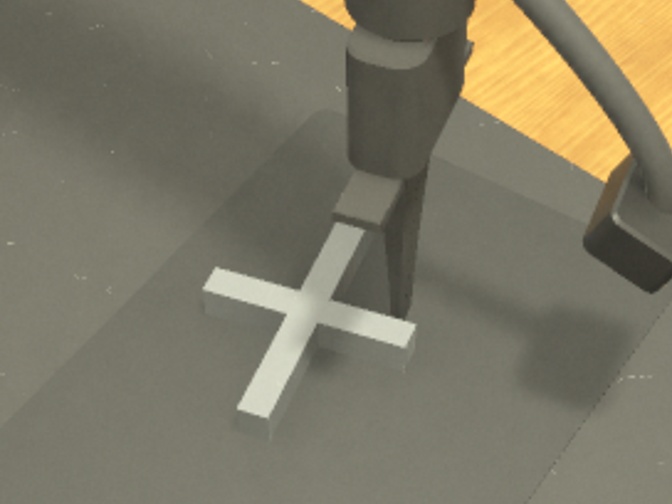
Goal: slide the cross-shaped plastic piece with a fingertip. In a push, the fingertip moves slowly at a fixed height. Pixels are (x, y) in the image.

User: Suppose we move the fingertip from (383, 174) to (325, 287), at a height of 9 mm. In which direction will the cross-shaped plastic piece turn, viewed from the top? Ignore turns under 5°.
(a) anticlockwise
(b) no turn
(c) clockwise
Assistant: b
